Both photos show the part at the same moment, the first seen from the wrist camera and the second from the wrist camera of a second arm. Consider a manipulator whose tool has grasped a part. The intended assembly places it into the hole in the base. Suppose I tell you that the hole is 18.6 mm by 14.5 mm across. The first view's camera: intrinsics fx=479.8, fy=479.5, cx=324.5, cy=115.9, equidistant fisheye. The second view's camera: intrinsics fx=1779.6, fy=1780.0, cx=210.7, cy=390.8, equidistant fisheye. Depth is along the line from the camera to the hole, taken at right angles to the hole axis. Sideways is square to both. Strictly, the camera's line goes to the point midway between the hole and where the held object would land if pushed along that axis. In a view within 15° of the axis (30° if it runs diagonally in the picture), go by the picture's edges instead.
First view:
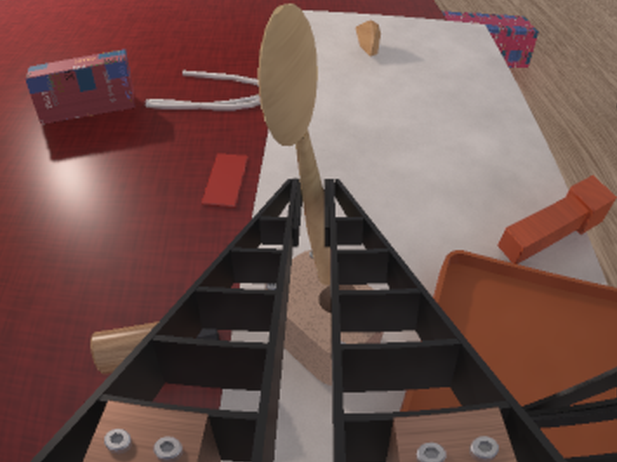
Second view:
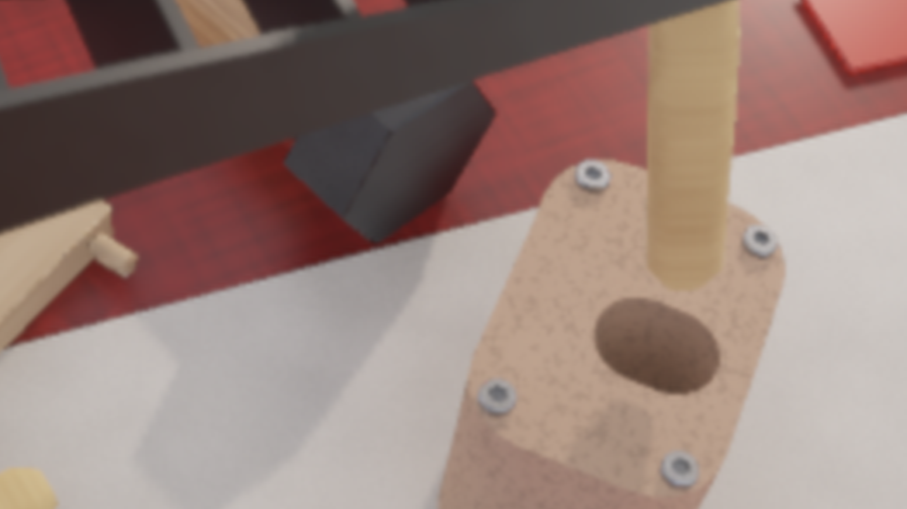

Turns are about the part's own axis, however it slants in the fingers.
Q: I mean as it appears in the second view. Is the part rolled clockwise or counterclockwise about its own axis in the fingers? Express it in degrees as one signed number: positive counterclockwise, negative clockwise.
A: -24

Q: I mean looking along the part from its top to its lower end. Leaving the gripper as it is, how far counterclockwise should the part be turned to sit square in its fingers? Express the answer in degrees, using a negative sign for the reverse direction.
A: 24

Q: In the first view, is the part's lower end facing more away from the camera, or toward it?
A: away
